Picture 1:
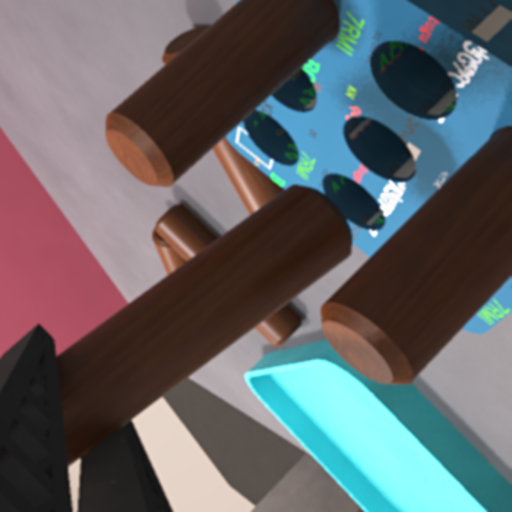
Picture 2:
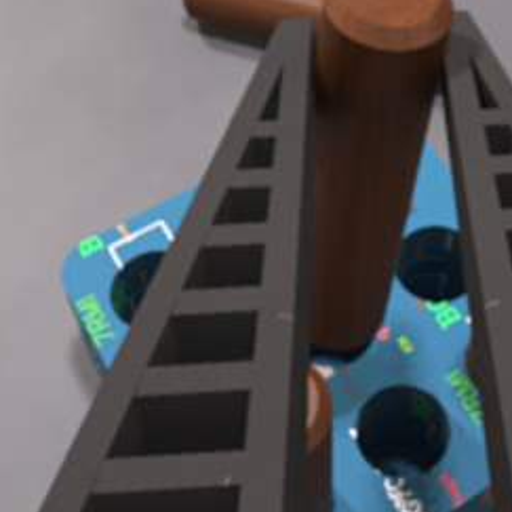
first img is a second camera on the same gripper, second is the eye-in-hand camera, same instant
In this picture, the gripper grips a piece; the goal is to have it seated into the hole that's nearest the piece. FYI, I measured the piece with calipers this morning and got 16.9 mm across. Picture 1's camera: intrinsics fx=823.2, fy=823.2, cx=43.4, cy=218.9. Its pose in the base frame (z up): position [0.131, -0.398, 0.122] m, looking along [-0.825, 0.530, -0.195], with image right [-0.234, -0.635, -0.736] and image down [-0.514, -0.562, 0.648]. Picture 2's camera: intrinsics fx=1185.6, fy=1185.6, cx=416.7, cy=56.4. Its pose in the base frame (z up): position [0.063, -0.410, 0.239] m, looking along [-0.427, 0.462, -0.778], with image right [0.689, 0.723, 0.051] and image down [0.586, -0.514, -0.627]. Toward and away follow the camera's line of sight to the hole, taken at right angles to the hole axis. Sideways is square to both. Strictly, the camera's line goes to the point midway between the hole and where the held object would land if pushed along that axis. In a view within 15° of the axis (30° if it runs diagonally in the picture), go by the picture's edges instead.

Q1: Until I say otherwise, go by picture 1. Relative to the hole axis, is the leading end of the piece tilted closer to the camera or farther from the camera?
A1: Closer
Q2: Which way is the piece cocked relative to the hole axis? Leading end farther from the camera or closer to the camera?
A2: Closer
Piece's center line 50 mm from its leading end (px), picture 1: (111, 374)
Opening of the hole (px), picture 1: (378, 149)
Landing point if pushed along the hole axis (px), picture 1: (403, 141)
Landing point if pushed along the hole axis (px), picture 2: (336, 366)
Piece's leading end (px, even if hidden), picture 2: (335, 312)
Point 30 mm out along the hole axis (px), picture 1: (277, 247)
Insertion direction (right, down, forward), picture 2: [-0.05, 0.63, 0.78]
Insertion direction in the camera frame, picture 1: [0.74, -0.65, 0.19]
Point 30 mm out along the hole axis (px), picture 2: (330, 245)
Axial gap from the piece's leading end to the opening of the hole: 21.9 mm
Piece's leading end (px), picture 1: (326, 215)
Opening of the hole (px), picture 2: (331, 325)
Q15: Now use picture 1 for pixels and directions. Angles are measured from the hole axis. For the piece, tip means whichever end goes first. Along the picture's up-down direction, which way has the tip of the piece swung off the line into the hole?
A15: Downward
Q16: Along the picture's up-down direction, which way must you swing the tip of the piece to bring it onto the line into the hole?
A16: Upward
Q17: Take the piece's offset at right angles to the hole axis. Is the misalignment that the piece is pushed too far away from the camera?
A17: No
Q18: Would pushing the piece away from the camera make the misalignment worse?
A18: No
